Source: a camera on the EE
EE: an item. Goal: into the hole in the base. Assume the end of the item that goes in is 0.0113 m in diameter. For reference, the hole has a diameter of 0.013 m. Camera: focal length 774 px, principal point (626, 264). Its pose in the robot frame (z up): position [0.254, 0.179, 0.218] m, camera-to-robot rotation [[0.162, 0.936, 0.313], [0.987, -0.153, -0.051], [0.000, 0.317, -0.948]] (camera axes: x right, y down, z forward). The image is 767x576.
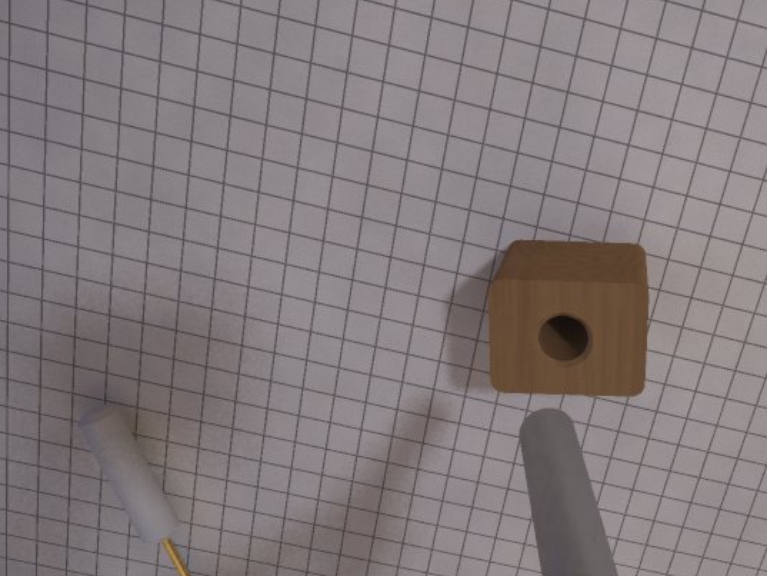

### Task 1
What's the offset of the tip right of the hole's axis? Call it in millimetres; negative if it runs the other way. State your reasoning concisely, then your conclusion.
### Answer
Tip at (546, 428), hole at (562, 340)
Gap along the axis ≈ 43.6 mm
Pushed straight in, it lands at (562, 341)
Its miss has a component of 0.2 px left
Scale that way ≈ 3.87 px/mm
Offset = 0.2 / 3.87 = 0.1 mm
Final answer: -0.1
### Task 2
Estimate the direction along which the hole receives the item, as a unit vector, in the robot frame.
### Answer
[0.00, 0.00, -1.00]
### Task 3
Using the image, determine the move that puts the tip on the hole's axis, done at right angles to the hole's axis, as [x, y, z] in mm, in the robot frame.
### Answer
[-0.1, 0.1, 0.0]
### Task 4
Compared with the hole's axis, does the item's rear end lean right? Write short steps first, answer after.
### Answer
Tip at (546, 428)
30 mm back along its center line: (566, 519)
If it were straight, that would be at (528, 520)
The difference has a component of 37.5 px right
At about 5.92 px/mm, that's 37.5 / 5.92 = 6.3 mm
Its rear end leans asin(6.3 / 30) = 12° that way, so its tip points left
Final answer: Yes
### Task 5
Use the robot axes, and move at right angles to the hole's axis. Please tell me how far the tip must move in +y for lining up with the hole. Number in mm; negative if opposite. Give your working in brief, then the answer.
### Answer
Move right ≈ 0.1 mm, along [0.35, 0.94, 0.00]
Move away from the camera ≈ -0.2 mm, along [0.94, -0.35, 0.00]
y: 0.1 × 0.94 + -0.2 × -0.35 = 0.2 mm
Final answer: 0.2
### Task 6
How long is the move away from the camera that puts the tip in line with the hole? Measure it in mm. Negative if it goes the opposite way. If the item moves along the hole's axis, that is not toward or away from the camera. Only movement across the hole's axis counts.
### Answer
-0.2
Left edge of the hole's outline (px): (538, 336)
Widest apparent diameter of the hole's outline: 50 px
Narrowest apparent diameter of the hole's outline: 46 px
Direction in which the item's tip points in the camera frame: [-0.21, -0.32, 0.92]
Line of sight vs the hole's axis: 25°
